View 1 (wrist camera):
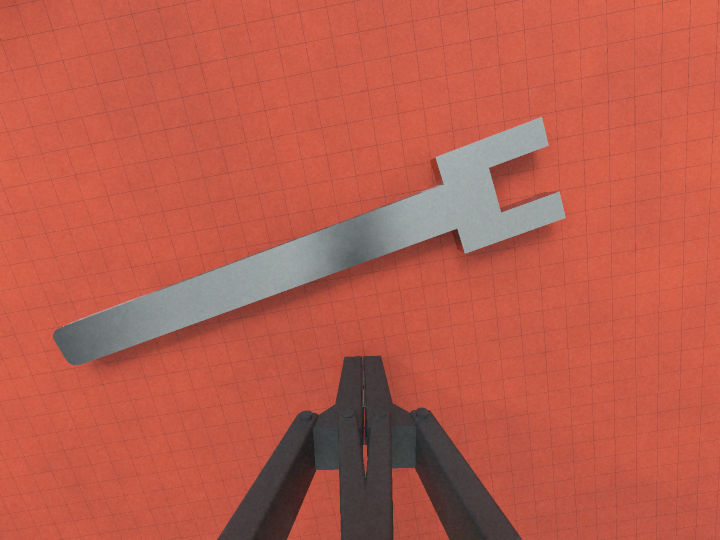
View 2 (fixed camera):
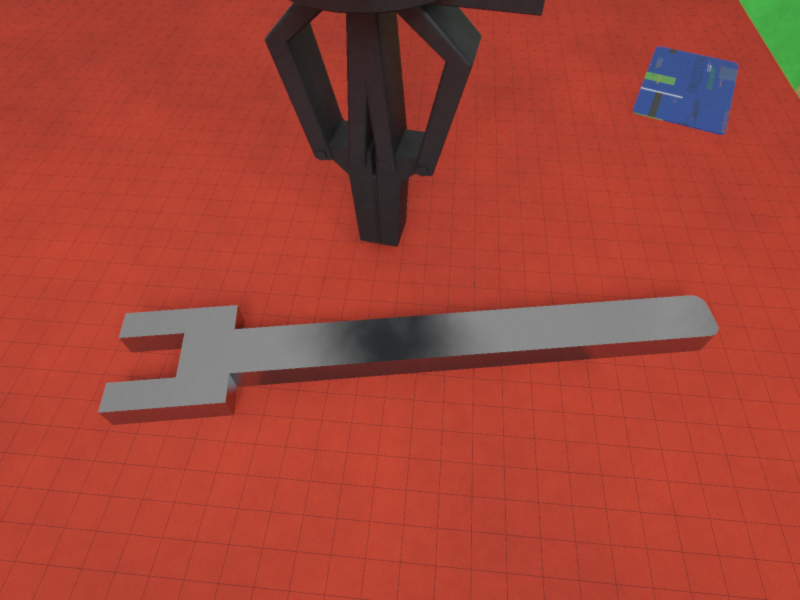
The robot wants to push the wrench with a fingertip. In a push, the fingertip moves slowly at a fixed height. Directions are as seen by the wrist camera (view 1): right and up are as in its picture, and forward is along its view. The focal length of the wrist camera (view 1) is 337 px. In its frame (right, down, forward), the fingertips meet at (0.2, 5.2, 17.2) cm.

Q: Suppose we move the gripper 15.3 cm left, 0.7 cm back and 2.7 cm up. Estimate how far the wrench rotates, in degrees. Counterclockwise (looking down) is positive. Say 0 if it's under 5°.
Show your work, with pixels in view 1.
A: The push goes from (363, 371) to (52, 320).
In view 1, it goes mostly left.
The center of mass is at (317, 253).
The push's line passes below the center of mass.
Pushing left, below the center of mass, turns it clockwise.
Answer: -10
